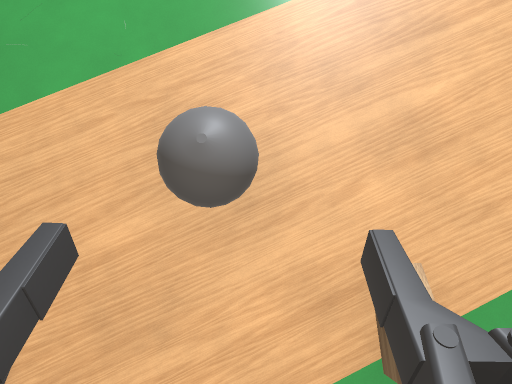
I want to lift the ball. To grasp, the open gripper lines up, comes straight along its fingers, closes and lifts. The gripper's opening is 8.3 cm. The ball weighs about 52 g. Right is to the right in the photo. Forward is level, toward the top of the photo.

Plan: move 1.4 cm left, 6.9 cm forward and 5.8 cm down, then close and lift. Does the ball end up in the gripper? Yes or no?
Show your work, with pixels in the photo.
Open fingertips: [120, 109] and [289, 113]
Their height above the table: 5.3 cm
Way in: clear.
The fingers overlap it by 1.1 cm from their tips.
They meet a corner or a slope.
That's too steep for friction to hold.
Answer: No
